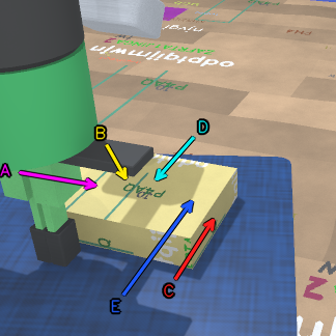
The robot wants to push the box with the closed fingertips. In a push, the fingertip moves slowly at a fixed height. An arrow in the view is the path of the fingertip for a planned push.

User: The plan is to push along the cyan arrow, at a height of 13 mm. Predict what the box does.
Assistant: It slides along with almost no turn.
